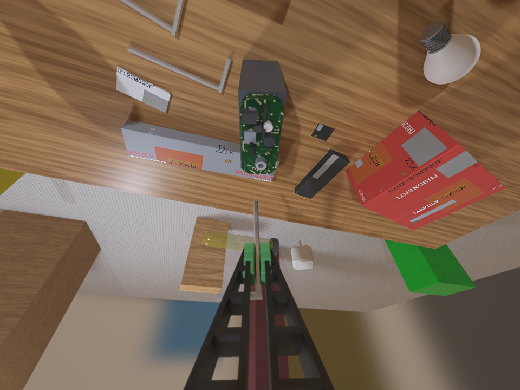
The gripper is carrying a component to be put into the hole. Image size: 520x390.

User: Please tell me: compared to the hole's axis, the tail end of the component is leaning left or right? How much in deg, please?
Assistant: right, 1°
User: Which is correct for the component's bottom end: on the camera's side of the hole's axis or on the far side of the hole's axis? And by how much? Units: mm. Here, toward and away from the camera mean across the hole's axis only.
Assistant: far side, 36.1 mm
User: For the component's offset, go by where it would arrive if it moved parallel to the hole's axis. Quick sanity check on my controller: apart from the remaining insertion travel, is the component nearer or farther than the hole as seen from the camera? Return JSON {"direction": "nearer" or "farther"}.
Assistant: {"direction": "farther"}
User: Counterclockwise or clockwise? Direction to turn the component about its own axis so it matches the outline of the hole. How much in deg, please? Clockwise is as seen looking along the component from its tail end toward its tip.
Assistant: Can't tell exactly from this view: somewhere between 38° clockwise and 15° counterclockwise. A closer look or another angle would help.
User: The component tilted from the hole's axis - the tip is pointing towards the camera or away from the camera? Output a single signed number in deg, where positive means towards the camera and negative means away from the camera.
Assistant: 0
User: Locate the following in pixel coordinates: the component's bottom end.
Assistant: (255, 202)
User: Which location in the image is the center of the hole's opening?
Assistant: (261, 166)
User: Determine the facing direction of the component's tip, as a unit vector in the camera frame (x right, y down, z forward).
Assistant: [-0.04, -0.75, 0.66]
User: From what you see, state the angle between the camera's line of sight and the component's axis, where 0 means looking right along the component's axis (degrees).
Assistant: 51°
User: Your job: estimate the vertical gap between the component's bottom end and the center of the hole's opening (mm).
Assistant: 4.9 mm
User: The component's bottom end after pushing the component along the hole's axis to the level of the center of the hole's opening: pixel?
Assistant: (255, 197)
